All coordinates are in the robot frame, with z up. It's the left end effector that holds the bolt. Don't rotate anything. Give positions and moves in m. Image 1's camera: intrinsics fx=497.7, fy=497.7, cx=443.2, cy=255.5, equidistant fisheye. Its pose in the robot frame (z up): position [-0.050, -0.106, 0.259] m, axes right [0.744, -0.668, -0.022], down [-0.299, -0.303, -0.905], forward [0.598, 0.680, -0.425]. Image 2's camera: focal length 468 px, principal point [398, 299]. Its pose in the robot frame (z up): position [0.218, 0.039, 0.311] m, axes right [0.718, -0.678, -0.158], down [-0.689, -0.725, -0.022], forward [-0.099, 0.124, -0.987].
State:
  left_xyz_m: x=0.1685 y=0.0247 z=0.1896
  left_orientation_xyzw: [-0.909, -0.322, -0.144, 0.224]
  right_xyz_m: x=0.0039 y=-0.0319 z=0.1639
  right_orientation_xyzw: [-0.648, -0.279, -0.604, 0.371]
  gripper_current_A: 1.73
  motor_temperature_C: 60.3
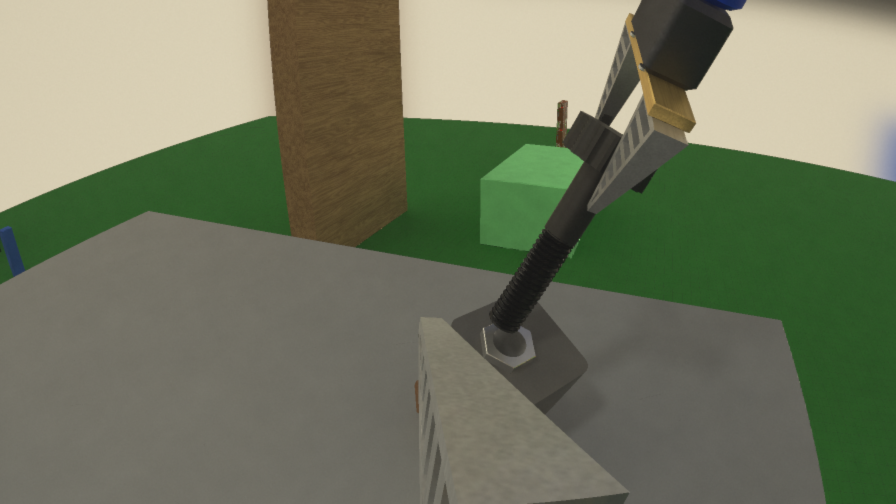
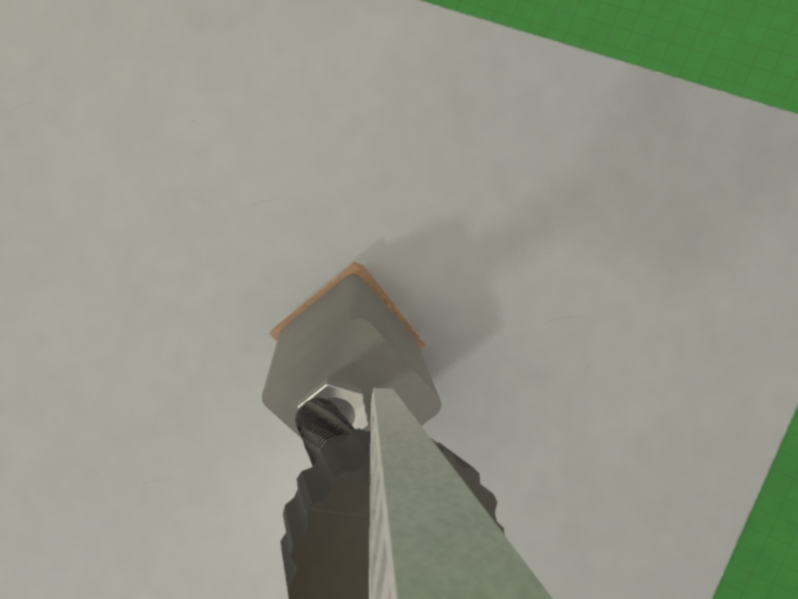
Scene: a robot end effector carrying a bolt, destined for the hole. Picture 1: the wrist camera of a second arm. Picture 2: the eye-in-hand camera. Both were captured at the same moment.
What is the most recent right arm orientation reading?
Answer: [-0.648, -0.279, -0.604, 0.371]
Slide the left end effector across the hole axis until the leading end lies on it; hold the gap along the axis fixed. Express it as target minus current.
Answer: x=0.0014 y=-0.0083 z=-0.0040
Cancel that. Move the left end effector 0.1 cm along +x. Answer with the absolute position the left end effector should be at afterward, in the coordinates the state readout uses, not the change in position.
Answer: x=0.1695 y=0.0247 z=0.1896
